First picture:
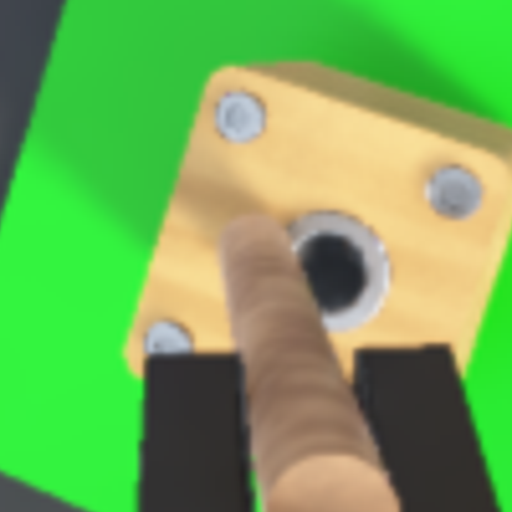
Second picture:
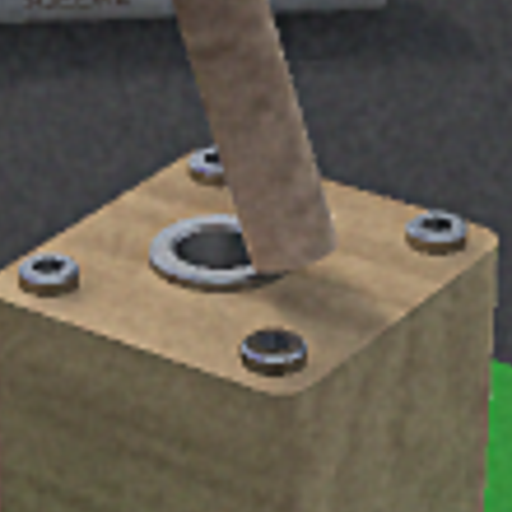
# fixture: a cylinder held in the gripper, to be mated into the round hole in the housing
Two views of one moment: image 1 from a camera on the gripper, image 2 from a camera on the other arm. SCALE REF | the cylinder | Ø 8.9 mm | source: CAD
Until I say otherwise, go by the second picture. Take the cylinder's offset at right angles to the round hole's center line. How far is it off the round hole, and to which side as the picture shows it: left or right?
7.6 mm to the right
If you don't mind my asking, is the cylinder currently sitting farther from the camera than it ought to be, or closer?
closer
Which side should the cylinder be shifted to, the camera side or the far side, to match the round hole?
The far side, 4.7 mm.
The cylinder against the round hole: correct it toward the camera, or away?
away
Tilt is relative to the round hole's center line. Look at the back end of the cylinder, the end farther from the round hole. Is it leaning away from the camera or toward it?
Away
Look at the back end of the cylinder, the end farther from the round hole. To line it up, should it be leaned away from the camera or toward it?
Toward it
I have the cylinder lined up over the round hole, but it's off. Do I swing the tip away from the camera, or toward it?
Away from the camera.
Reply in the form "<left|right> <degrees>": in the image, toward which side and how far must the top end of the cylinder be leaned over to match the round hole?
right 17
